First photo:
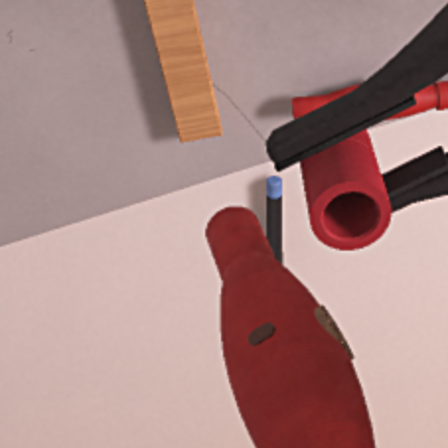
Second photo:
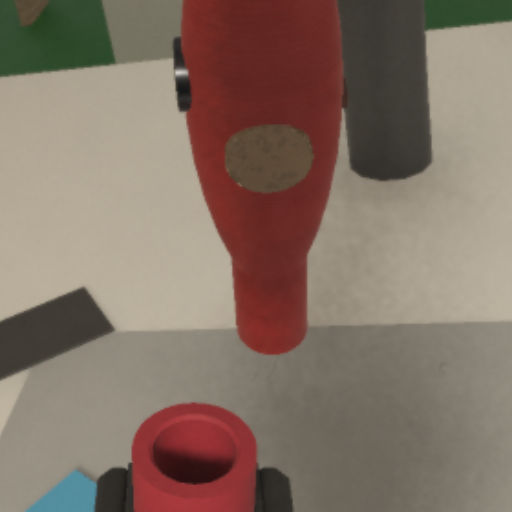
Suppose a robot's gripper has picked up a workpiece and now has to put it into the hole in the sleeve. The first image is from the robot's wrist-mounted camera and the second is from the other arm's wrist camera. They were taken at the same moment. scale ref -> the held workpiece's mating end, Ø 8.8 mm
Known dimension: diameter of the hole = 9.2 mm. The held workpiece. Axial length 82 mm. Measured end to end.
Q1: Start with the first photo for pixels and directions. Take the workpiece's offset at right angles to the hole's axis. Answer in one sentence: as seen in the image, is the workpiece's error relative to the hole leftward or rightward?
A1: Its error is leftward.
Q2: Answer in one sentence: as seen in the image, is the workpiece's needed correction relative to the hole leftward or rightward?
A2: Its needed correction is rightward.
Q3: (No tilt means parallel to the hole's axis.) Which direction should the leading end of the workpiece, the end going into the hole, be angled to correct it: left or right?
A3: right
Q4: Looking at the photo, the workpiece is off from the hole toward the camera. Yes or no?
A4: Yes
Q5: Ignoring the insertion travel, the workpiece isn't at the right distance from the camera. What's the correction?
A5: Move it farther from the camera.
